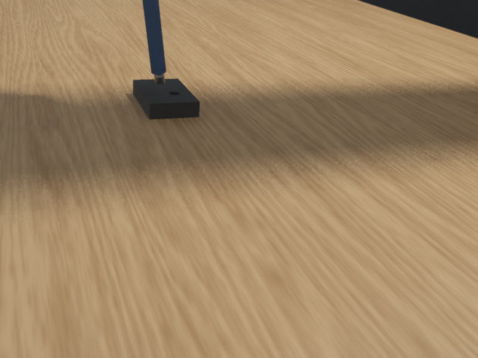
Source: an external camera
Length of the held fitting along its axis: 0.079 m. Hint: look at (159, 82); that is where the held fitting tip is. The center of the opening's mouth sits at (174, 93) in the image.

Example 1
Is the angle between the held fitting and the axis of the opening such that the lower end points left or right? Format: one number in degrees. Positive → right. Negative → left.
7.0
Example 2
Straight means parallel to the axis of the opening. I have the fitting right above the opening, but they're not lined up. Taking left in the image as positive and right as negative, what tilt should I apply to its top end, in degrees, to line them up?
-7.0°
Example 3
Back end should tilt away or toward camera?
away
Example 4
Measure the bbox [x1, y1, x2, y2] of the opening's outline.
[168, 91, 179, 95]
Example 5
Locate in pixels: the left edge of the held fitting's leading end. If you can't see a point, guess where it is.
(154, 82)
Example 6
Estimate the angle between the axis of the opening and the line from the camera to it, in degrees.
72.6
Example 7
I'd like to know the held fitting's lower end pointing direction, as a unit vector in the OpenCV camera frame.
[0.03, 0.83, 0.56]
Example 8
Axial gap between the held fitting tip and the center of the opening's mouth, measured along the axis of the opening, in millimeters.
5.3 mm
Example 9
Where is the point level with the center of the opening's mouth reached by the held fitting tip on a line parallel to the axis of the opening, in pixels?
(159, 92)
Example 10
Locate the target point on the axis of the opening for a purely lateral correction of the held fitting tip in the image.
(174, 82)
